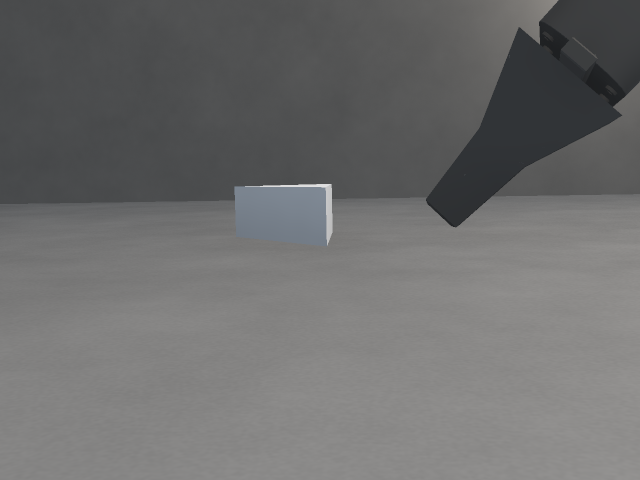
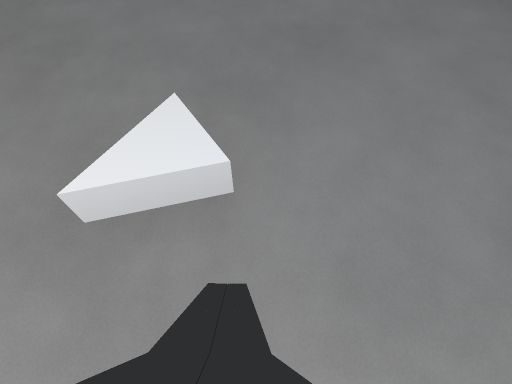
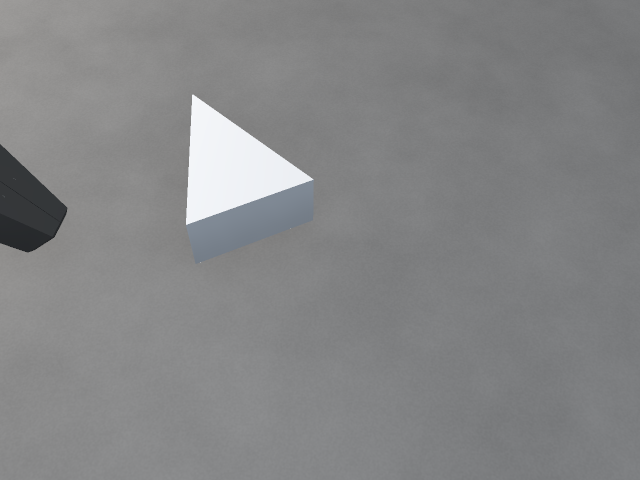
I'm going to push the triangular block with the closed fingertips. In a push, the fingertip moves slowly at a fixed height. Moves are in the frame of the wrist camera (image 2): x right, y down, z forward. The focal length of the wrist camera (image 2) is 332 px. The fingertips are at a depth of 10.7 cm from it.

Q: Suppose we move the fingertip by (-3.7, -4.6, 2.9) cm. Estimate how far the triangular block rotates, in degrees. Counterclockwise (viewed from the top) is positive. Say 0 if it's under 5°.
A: -22

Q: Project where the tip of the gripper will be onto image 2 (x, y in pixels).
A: (143, 169)

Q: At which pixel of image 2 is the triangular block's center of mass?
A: (163, 162)
